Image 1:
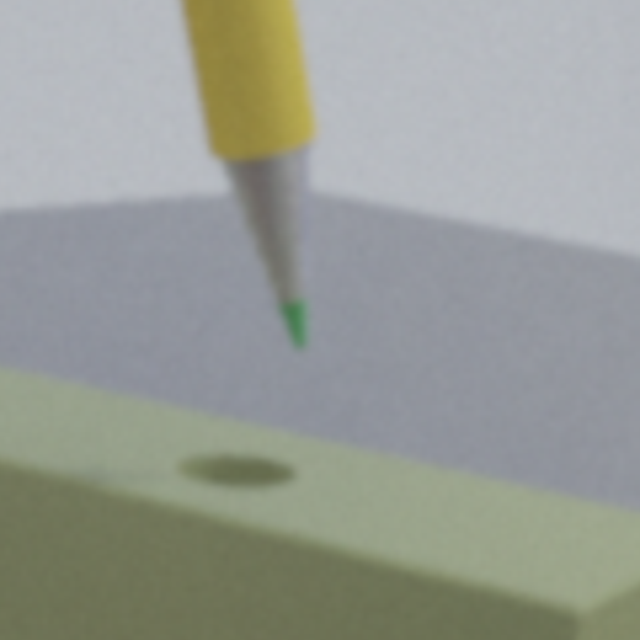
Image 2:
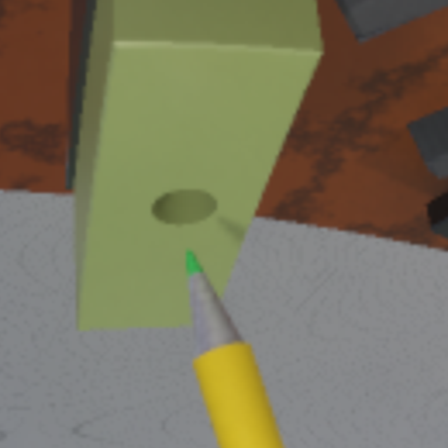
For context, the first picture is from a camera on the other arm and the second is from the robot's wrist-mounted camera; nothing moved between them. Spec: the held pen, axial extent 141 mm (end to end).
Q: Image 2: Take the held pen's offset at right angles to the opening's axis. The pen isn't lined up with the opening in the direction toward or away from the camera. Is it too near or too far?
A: Too near
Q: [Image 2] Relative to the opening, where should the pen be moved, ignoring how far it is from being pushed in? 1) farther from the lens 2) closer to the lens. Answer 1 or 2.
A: 1
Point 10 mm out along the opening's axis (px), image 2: [187, 257]
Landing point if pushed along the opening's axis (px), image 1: [291, 481]
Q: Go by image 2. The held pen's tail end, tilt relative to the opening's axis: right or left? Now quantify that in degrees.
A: 12° right
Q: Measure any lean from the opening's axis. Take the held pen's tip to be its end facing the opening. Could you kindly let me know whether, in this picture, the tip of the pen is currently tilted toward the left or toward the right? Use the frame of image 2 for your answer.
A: The tip is tilted toward the left.
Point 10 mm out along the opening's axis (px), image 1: [242, 360]
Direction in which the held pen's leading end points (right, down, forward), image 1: [0.18, 0.91, 0.36]
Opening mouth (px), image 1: [236, 470]
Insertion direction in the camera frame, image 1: [-0.06, 0.97, 0.25]
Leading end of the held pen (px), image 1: [300, 347]
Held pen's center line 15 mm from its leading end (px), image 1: [270, 180]
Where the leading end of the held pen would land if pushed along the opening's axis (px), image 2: [184, 189]
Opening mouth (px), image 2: [184, 207]
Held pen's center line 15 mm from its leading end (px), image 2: [215, 335]
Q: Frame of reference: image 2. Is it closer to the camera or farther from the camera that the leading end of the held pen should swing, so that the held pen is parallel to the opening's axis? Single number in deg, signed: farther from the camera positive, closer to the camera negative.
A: 9
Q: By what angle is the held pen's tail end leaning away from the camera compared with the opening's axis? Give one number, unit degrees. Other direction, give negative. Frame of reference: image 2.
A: 9
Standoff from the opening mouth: 12 mm
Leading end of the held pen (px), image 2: [188, 250]
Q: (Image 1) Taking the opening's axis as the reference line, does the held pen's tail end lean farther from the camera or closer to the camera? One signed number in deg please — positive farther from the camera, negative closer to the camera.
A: -8
